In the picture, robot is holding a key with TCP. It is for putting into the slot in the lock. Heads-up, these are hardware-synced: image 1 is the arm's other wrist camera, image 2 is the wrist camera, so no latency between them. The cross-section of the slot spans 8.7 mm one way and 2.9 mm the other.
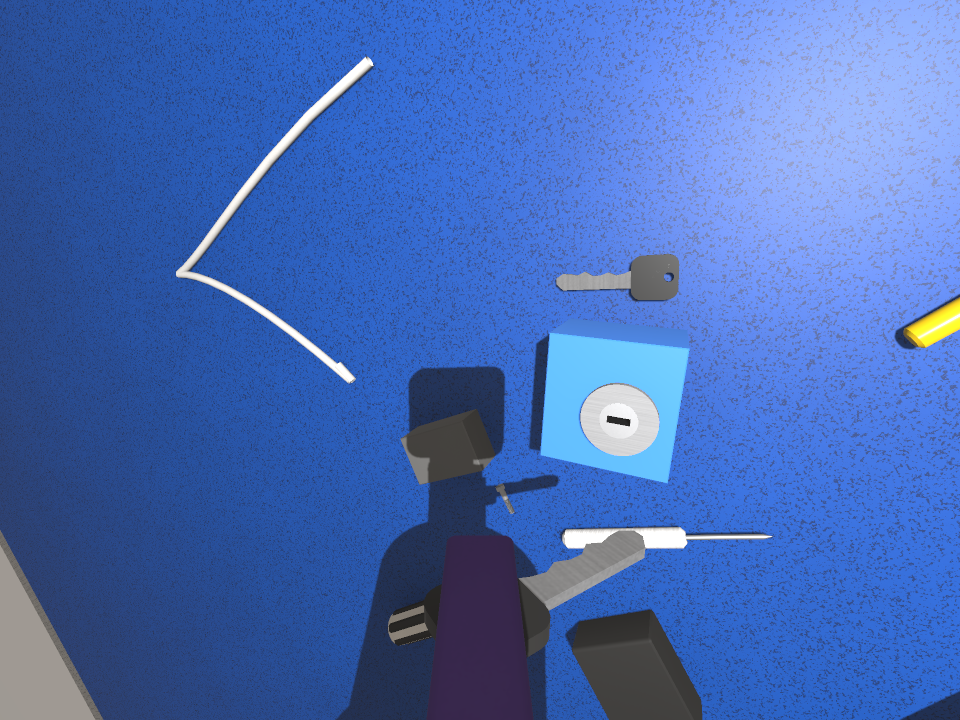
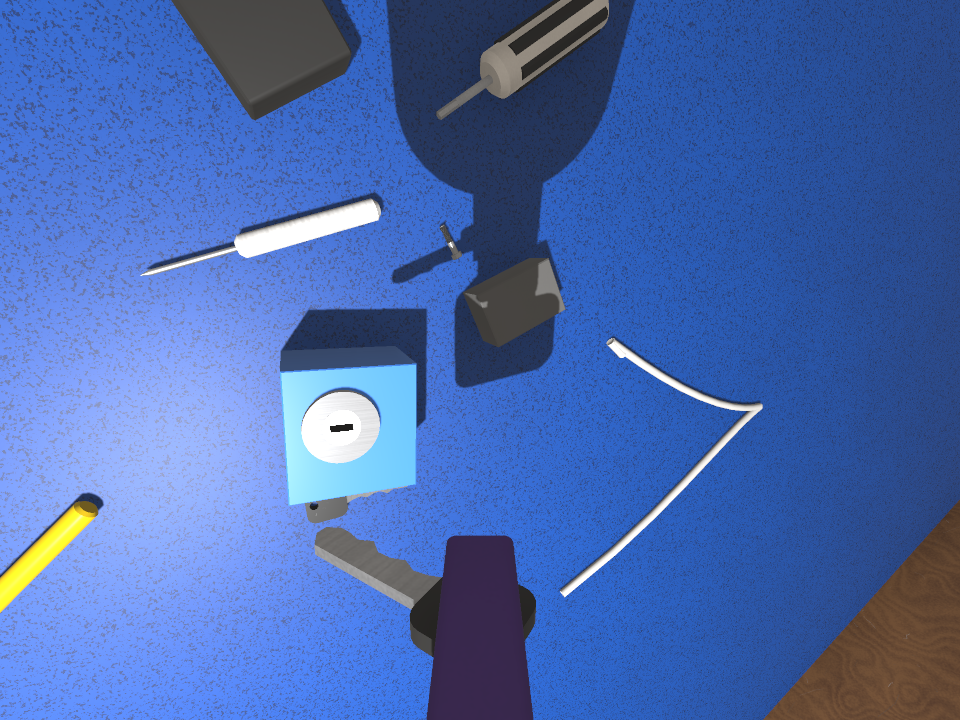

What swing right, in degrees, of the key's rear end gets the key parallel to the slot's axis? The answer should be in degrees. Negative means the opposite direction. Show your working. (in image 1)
Tip at (637, 538)
30 mm back along its center line: (538, 588)
If it were straight, that would be at (624, 640)
The difference has a component of 96.7 px left
At about 5.8 px/mm, that's 96.7 / 5.8 = 16.7 mm
Its rear end leans asin(16.7 / 30) = 34° that way, so its tip points right
Final answer: 34
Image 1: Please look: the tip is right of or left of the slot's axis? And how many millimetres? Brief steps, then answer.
Tip at (637, 538), slot at (618, 420)
Gap along the axis ≈ 69.4 mm
Pushed straight in, it lands at (652, 429)
Its miss has a component of 34.8 px right
Scale that way ≈ 2.83 px/mm
Offset = 34.8 / 2.83 = 12.3 mm
Final answer: 12.3 mm right
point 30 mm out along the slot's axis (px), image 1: (607, 453)
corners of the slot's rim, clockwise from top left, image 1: (607, 415), (630, 419), (629, 426), (606, 422)
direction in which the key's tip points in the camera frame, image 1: [0.84, -0.12, 0.53]
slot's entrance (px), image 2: (342, 428)
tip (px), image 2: (321, 534)
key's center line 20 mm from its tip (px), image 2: (384, 568)
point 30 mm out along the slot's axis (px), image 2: (352, 460)
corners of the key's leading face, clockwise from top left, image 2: (316, 532), (325, 527), (326, 536), (317, 542)
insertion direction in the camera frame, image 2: [-0.40, -0.21, 0.89]
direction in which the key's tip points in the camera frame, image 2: [-0.84, -0.14, 0.52]
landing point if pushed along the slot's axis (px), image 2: (307, 429)
